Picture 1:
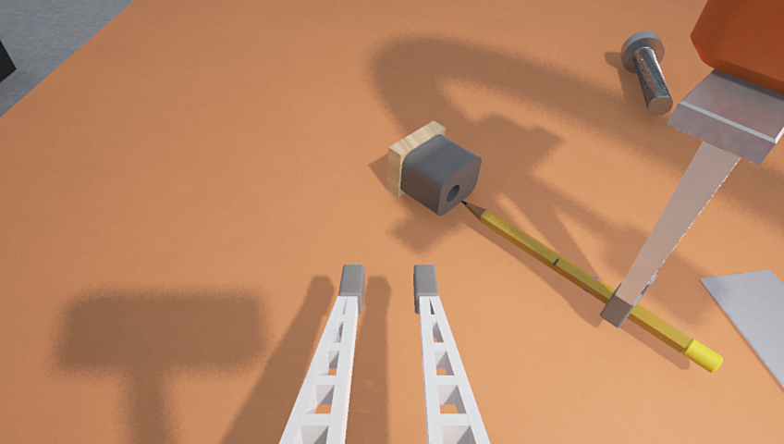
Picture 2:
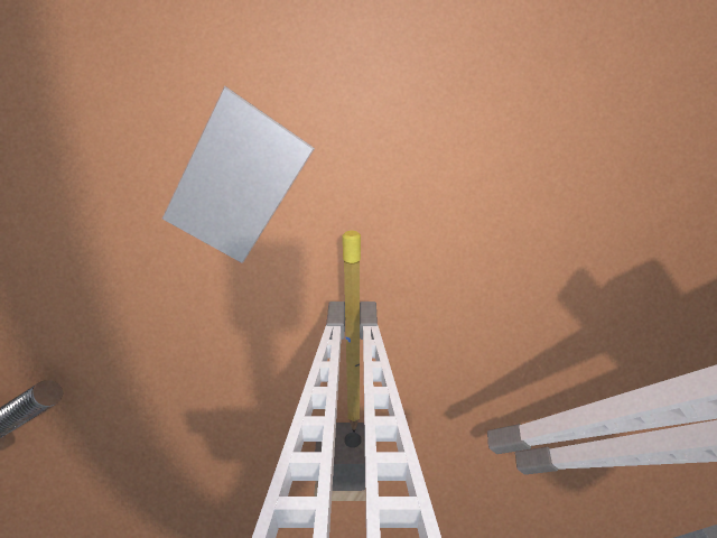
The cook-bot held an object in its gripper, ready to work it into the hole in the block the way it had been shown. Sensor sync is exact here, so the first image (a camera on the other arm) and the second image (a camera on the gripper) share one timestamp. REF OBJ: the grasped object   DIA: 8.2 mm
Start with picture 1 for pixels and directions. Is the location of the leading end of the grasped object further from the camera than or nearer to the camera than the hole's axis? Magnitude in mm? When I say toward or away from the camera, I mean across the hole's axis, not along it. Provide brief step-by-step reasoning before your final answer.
Picture 1: leading end at [461, 201], hole at [453, 193]
Picture 2: leading end at [354, 432], hole at [352, 439]
Let g be the gap along the axis, d the offset away from picture 1's camera, and s the offset downward in picture 1
s ≈ 1.0 mm
In picture 1 it looks 6.0 mm out along the axis: 0.92 g + 0.4 d = 6.0
In picture 2 it looks 0.8 mm across the axis (right is positive): -0.67 d + 0.75 s = 0.8
Solving: g = 6.6 mm, d = -0.1 mm
Answer: 0.1 mm nearer
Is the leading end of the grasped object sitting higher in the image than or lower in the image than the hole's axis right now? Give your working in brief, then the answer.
Leading end at [461, 201], hole at [453, 193]
Gap along the axis ≈ 6.6 mm
Pushed straight in, it lands at [452, 194]
Its miss has a component of 1.8 px toward the bottom of the picture
Scale that way ≈ 1.85 px/mm
Offset = 1.8 / 1.85 = 1.0 mm
Answer: lower
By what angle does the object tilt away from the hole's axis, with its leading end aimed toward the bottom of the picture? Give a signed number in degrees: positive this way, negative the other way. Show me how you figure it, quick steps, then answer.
Leading end at [461, 201]
50 mm back along its center line: [541, 252]
If it were straight, that would be at [541, 252]
The difference has a component of 0.2 px toward the top of the picture
At about 2.05 px/mm, that's 0.2 / 2.05 = 0.1 mm
Its rear end leans asin(0.1 / 50) = 0° that way
Answer: 0
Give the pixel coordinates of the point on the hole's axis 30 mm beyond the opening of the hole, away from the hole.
[498, 222]
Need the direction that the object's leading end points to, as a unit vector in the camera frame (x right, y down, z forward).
[-0.72, -0.52, 0.45]
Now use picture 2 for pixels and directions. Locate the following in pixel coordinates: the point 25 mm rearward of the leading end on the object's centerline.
[353, 404]
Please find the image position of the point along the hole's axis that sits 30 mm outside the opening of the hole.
[352, 407]
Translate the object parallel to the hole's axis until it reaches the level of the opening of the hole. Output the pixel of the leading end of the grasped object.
[354, 439]
